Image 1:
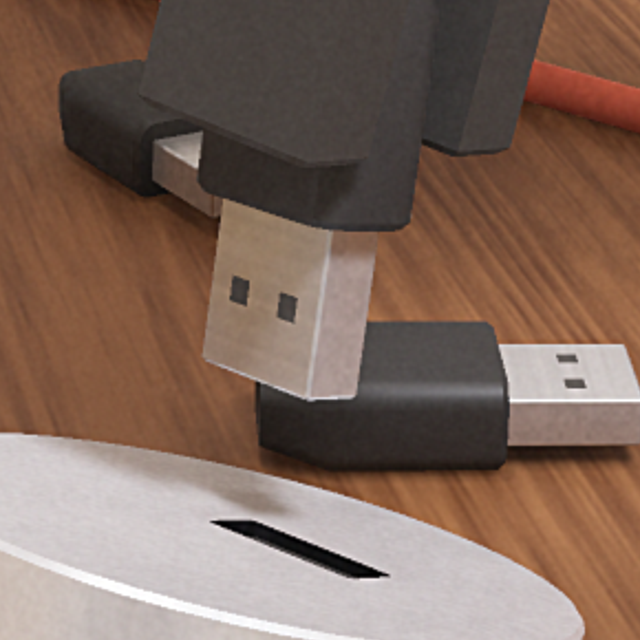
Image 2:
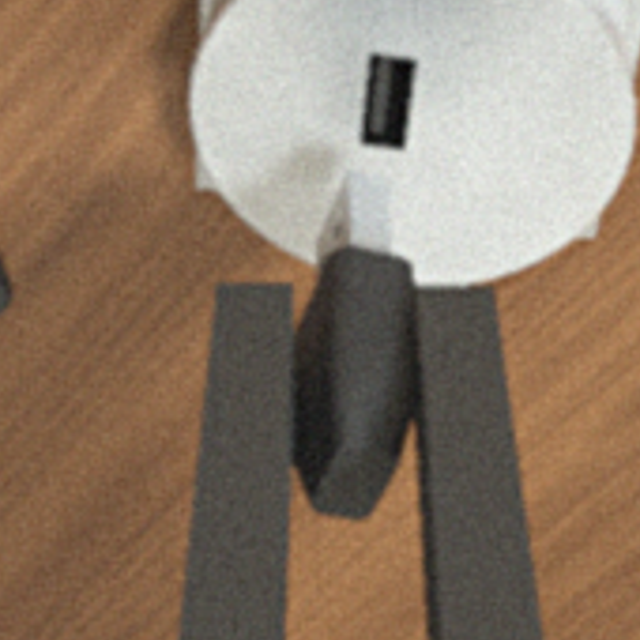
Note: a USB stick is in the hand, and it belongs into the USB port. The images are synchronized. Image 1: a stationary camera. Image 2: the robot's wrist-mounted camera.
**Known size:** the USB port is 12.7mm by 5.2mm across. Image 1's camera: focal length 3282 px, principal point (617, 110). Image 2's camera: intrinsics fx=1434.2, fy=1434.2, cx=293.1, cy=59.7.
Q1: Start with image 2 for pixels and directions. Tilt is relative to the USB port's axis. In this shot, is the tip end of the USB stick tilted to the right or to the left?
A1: It's tilted to the left.
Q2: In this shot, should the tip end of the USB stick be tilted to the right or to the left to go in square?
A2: It should be tilted to the right.
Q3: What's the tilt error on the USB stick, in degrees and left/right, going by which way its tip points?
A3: 6° left
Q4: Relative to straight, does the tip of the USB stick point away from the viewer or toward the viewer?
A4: toward
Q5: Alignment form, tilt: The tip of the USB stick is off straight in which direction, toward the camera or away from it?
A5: The tip is off straight by 3° toward the camera.
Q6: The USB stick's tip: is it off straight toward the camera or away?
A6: Toward, by 3°.
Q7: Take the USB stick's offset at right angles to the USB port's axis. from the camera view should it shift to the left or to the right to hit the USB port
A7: to the right
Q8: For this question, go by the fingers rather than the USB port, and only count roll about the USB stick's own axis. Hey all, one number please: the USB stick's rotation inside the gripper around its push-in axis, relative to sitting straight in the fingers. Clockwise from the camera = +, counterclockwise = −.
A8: 17°
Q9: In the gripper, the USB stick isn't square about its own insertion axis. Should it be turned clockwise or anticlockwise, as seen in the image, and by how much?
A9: anticlockwise, 17°
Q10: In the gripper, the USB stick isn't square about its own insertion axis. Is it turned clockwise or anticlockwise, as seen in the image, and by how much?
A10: clockwise, 17°
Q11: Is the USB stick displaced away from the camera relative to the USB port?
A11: Yes
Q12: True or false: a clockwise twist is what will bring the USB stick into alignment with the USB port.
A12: False
